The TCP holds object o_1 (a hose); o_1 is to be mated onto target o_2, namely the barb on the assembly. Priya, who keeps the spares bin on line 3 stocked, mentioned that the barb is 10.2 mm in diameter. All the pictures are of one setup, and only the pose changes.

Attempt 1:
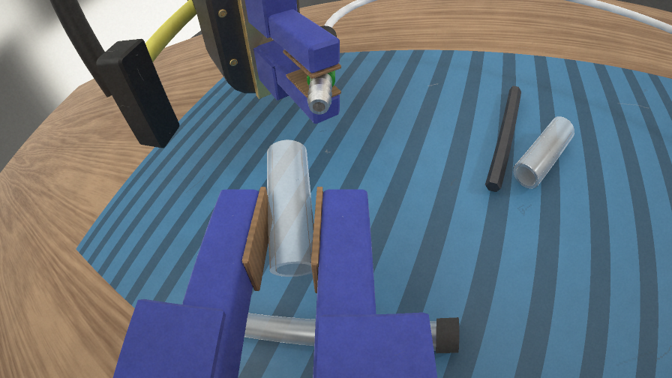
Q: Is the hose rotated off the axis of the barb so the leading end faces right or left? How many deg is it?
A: left, 8 degrees
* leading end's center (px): [286, 152]

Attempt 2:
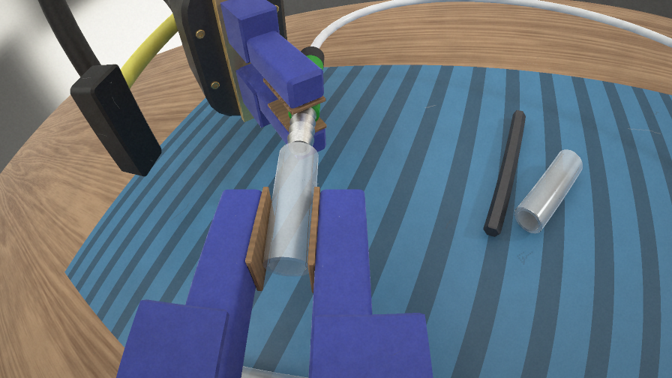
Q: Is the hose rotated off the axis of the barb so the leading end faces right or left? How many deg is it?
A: 0 degrees
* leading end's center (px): [298, 155]

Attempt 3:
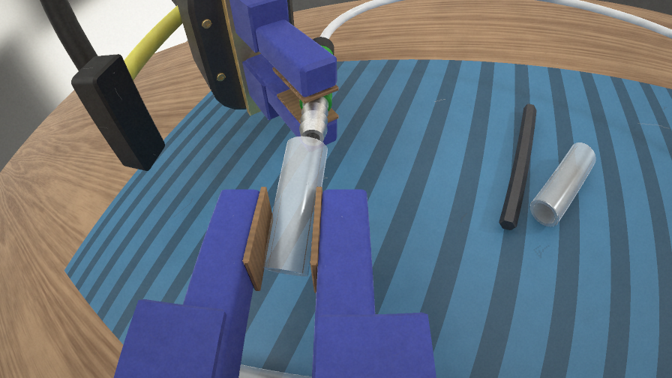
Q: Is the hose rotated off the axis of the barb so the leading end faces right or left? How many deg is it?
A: right, 5 degrees
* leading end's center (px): [307, 146]

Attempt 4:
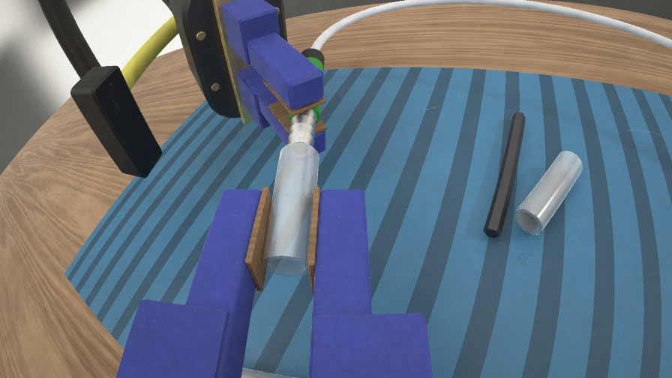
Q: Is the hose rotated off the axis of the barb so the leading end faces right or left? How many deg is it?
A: 0 degrees
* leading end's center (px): [299, 156]

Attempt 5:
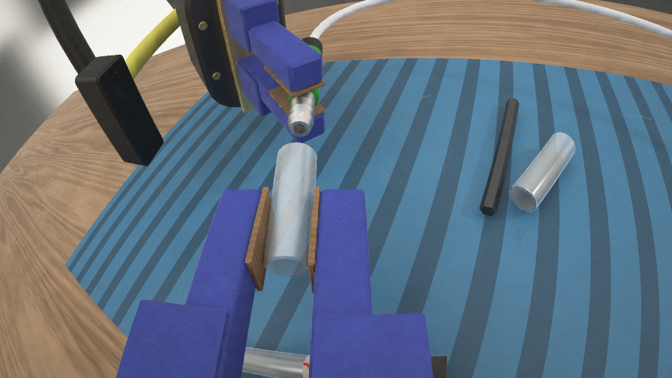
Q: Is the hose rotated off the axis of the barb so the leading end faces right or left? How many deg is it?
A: left, 1 degree
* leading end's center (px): [297, 155]

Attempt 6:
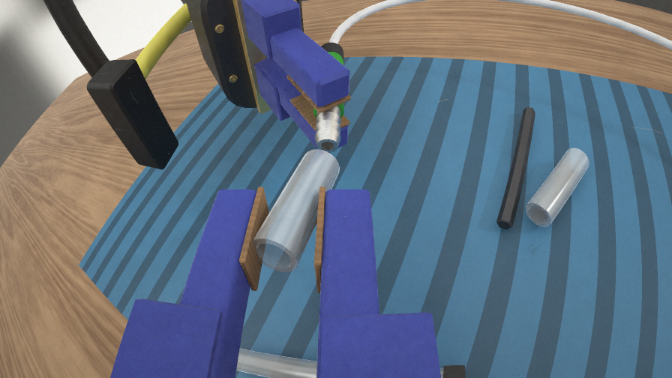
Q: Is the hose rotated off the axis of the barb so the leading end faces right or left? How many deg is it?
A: right, 16 degrees
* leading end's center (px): [321, 165]

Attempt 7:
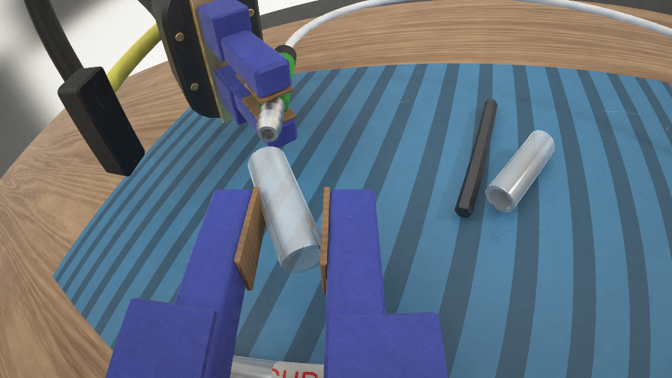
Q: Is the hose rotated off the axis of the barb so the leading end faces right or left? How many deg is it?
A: left, 20 degrees
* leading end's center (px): [266, 161]

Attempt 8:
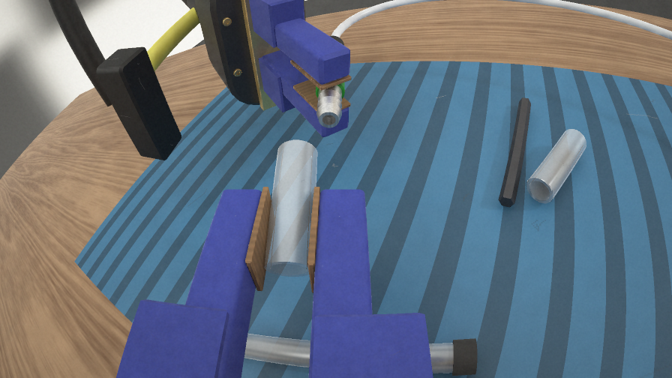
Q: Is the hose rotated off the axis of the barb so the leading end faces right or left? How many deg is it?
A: left, 1 degree
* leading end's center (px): [297, 152]
